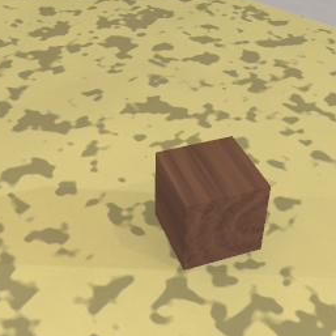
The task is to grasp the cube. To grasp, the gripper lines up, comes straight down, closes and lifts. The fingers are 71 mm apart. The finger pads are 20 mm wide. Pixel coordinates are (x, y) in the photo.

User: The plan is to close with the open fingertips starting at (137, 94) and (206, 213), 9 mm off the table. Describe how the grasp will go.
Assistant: A finger hits the cube on the way in.
